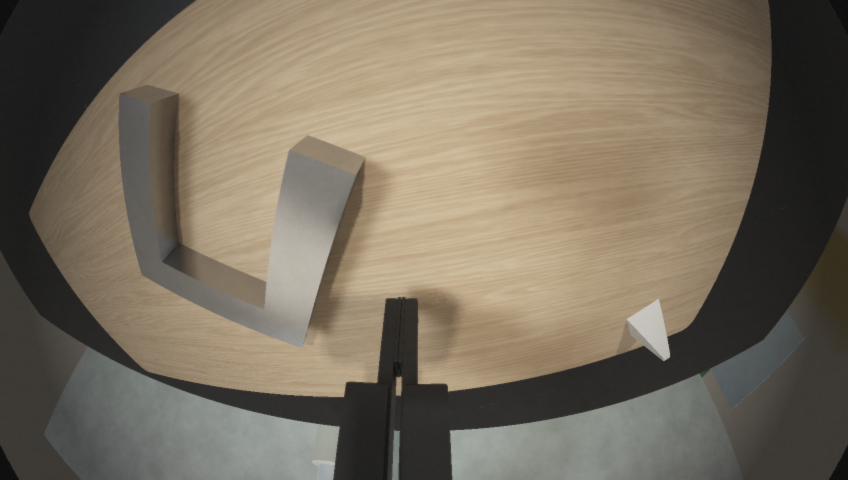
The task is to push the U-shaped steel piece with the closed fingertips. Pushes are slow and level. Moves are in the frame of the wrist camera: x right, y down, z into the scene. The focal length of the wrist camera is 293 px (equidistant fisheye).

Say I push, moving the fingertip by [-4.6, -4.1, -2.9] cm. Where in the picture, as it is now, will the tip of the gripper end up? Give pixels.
[283, 217]

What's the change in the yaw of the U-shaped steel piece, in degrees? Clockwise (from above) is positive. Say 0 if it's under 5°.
-17
